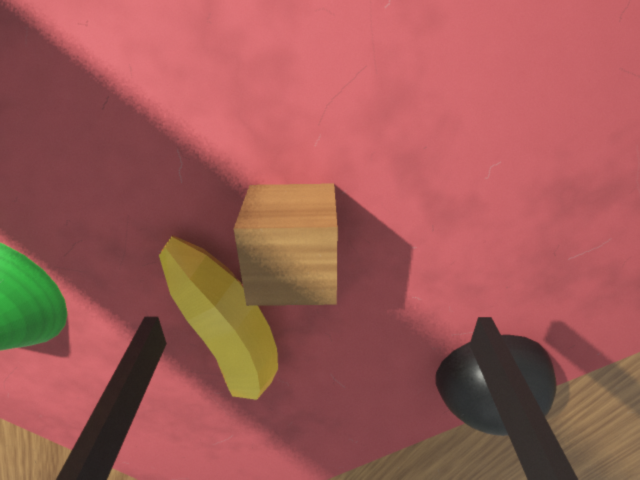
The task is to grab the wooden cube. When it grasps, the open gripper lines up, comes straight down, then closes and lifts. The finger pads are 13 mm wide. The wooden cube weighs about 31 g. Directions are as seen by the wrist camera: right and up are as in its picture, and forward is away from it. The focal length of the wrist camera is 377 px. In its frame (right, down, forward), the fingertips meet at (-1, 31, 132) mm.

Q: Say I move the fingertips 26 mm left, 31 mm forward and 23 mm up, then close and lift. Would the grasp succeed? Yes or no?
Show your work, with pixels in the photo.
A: Open fingertips: (133, 256) and (383, 257)
Their height above the table: 21 mm
Way in: clear.
The fingers overlap it by 16 mm from their tips.
Width at the pads: 37 mm
Once gripped, the pads press on it head-on.
Weight: about 31 g
Center of mass: (291, 242), 6 mm horizontally from the middle of where it's gripped
The pads can hold that.
Answer: Yes

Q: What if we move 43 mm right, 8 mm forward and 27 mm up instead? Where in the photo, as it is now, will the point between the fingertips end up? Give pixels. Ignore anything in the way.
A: (433, 250)
